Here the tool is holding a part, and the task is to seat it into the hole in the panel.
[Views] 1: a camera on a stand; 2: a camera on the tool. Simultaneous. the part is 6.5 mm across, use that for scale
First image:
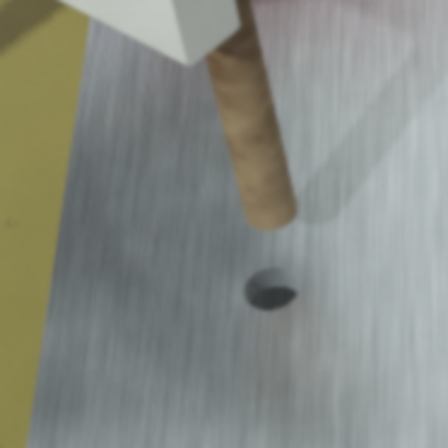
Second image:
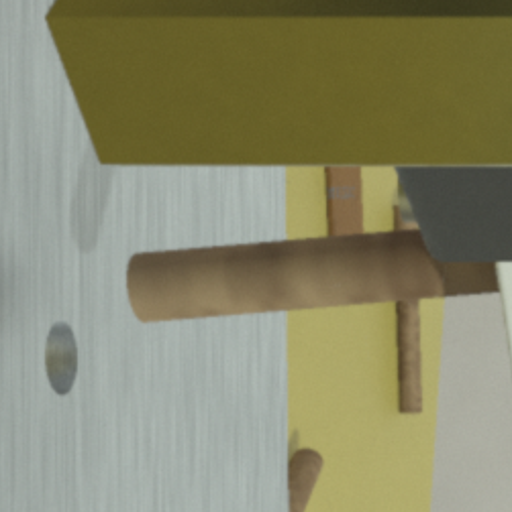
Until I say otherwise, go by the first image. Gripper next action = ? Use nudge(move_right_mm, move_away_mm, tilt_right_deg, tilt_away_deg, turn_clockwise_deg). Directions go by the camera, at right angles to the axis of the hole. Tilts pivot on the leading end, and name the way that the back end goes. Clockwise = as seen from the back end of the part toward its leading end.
nudge(-2.3, -6.1, 0, -4, 0)
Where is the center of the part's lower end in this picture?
[271, 212]
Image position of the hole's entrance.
[271, 288]
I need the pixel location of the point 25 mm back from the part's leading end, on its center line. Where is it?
[234, 55]
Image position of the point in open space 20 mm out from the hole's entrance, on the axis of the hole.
[244, 180]
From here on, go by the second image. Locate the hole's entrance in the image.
[61, 357]
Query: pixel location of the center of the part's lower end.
[141, 287]
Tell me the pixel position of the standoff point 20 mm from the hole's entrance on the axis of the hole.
[278, 355]
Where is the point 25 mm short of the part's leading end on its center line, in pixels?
[408, 264]
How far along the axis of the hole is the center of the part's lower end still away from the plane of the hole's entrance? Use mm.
7.0 mm
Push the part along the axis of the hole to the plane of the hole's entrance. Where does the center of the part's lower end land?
[65, 288]
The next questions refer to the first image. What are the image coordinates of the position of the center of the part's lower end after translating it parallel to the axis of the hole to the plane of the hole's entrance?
[280, 249]
